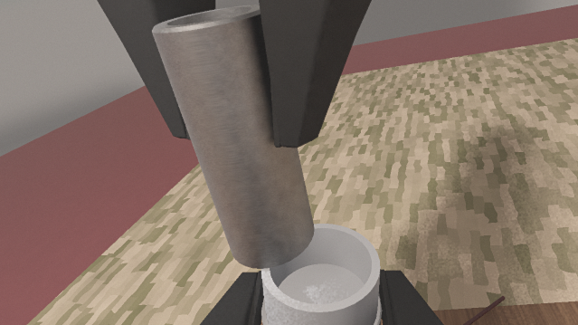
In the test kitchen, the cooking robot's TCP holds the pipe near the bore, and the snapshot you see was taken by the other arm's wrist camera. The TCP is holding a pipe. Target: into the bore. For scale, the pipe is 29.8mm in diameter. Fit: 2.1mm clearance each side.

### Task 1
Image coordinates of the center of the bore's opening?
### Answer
(320, 261)
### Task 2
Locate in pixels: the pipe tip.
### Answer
(272, 235)
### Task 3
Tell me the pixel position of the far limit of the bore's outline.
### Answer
(316, 228)
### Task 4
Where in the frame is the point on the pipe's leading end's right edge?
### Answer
(314, 226)
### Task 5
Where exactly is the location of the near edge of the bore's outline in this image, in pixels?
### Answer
(326, 303)
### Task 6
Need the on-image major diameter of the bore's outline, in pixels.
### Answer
102
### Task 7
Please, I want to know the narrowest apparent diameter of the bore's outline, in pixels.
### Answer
75
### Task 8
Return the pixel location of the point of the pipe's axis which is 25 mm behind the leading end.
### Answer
(256, 176)
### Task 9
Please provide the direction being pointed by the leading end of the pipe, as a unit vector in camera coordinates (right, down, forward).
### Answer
[0.14, 0.89, 0.44]
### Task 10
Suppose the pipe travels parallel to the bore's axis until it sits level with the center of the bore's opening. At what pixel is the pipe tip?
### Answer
(273, 242)
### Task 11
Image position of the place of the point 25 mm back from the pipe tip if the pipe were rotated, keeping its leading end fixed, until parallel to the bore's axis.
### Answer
(267, 173)
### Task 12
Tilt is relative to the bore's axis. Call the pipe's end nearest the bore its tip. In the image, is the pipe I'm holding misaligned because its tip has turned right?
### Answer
Yes
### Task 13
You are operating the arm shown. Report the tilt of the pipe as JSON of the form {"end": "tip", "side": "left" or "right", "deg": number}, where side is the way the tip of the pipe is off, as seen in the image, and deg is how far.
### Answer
{"end": "tip", "side": "right", "deg": 8}
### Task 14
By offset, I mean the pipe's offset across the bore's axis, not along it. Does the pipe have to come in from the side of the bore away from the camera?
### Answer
Yes
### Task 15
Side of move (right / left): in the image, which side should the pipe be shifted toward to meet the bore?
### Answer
Right
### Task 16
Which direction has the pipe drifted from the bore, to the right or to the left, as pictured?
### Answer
It has drifted to the left.
